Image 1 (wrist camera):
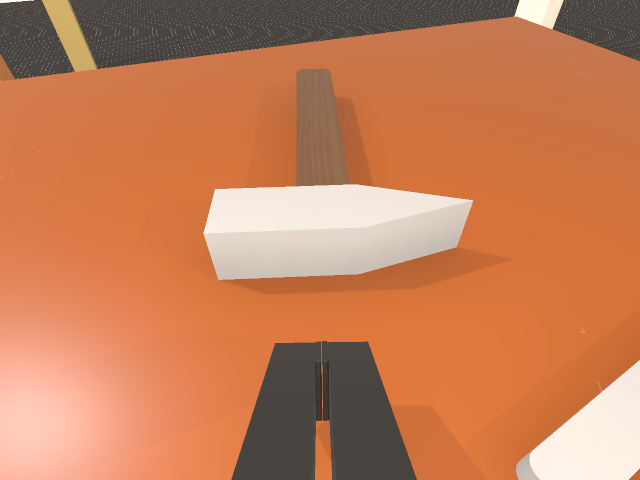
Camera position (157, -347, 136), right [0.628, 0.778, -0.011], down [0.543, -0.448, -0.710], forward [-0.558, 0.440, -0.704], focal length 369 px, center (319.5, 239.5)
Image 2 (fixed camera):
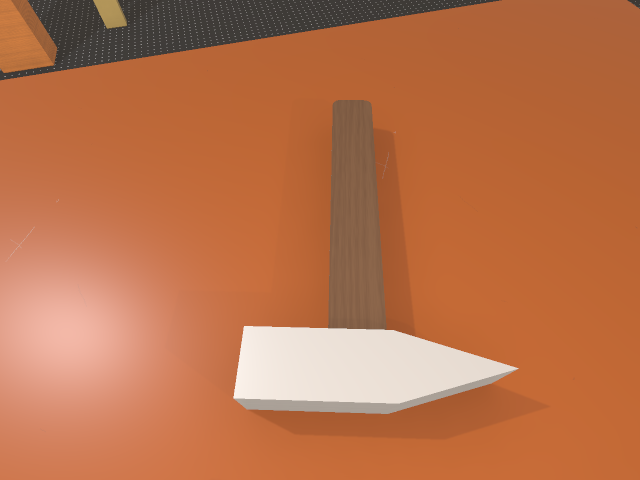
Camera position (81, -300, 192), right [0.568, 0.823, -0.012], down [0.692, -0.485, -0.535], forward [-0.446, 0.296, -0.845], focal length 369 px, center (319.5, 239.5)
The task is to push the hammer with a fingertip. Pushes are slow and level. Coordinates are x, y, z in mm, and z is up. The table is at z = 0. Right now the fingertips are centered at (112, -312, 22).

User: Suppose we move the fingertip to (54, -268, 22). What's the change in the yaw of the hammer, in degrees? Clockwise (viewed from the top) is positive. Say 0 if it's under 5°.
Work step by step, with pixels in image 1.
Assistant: The push goes from (321, 367) to (317, 219).
In image 1, it goes mostly up.
The center of mass is at (317, 219). Projected to the push's height, it's at (316, 208).
The push's line passes through the center of mass.
Pushing up, through the center of mass, slides it with almost no turn.
Answer: 0

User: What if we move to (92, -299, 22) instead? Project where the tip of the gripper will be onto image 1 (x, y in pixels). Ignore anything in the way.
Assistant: (315, 307)

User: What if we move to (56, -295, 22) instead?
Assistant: (271, 246)

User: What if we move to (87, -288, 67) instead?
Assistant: (328, 190)
